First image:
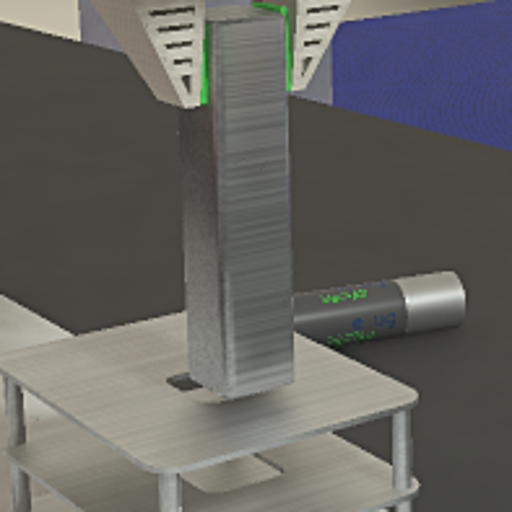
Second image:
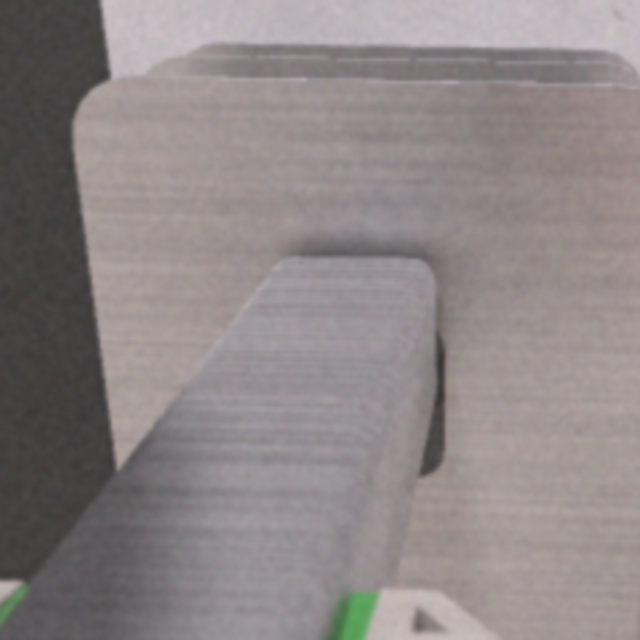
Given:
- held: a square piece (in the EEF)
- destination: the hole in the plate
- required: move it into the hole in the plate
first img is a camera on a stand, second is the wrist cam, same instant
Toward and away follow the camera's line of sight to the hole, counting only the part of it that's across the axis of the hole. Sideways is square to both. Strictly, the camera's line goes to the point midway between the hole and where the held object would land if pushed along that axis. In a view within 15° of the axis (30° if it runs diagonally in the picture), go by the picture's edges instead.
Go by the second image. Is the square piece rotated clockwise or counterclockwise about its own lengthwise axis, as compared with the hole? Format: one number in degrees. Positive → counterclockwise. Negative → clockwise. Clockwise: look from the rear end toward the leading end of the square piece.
1
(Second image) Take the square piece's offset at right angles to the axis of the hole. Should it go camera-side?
No.
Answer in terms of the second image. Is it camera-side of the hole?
Yes.
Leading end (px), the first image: (242, 381)
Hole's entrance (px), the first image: (223, 381)
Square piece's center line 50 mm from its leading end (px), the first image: (235, 193)
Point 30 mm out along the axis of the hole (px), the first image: (218, 272)
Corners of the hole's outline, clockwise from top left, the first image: (159, 378), (239, 359), (287, 384), (205, 405)
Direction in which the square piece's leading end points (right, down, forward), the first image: [0.01, 0.96, 0.26]
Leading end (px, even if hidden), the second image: (356, 333)
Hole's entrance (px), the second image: (358, 399)
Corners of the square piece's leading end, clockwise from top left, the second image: (279, 261), (428, 263), (430, 402), (289, 399)
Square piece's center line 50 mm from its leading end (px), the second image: (281, 504)
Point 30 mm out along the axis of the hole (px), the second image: (324, 496)
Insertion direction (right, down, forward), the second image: [0.04, -0.43, 0.90]
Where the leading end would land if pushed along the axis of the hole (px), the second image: (360, 325)
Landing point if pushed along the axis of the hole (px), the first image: (242, 393)
